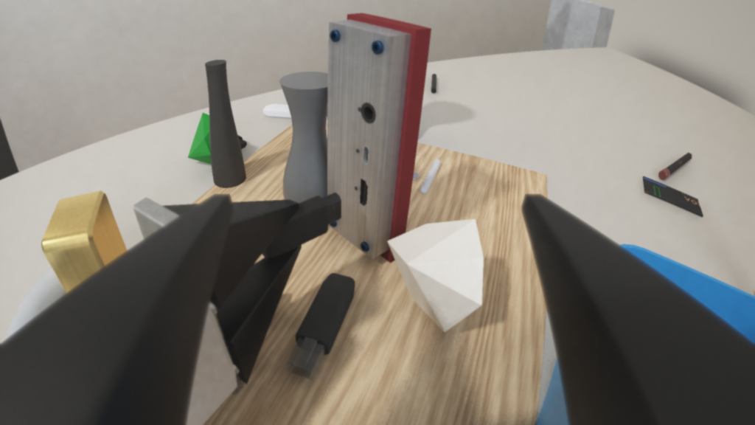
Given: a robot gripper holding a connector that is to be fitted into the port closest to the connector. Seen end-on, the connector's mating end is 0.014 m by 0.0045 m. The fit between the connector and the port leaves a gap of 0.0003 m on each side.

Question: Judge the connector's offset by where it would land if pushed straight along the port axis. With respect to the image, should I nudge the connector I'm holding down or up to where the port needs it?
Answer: up
